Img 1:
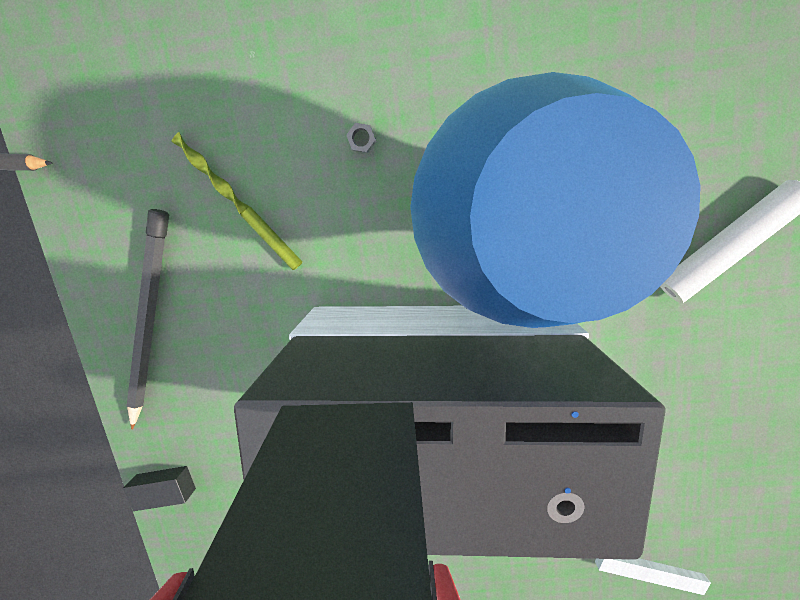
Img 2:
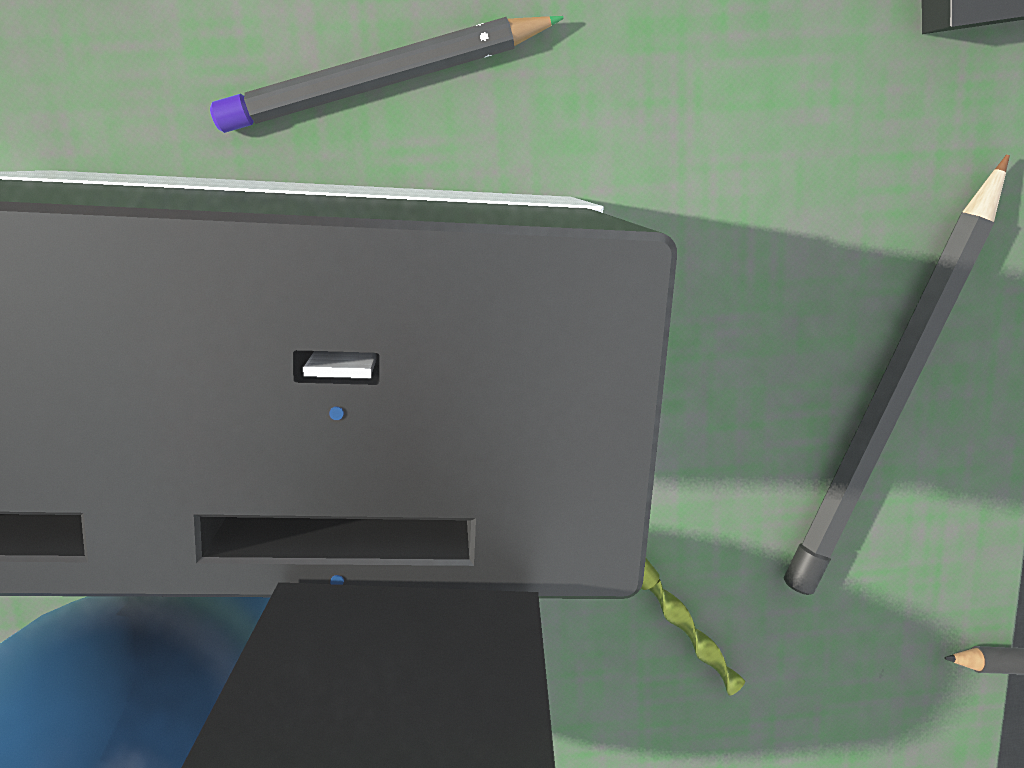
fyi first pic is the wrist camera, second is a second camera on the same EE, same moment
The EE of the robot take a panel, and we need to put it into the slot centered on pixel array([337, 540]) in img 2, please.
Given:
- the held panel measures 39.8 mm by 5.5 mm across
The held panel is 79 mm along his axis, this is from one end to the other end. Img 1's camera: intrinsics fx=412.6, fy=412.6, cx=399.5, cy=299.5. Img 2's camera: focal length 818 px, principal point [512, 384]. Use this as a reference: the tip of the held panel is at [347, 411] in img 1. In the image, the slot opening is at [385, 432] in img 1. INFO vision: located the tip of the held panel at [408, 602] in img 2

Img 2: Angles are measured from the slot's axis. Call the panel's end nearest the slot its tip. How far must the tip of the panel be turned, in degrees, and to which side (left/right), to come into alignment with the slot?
4 degrees, left

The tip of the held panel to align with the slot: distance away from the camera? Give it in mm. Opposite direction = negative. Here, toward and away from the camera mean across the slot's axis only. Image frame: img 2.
-7
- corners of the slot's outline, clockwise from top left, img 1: [321, 422], [451, 423], [450, 442], [322, 441]
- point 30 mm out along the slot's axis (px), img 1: [376, 501]
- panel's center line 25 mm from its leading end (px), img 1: [337, 464]
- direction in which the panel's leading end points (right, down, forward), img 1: [-0.02, -0.26, 0.97]
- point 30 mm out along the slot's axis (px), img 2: [305, 654]
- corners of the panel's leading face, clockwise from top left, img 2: [278, 581], [538, 591], [536, 623], [279, 613]
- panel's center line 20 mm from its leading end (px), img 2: [392, 681]
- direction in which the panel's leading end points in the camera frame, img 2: [-0.02, -0.26, 0.97]
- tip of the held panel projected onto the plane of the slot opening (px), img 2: [409, 593]
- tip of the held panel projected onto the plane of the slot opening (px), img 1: [349, 407]

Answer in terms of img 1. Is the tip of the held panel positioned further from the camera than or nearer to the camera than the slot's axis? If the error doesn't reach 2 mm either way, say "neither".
nearer

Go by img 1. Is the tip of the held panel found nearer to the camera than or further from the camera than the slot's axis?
nearer
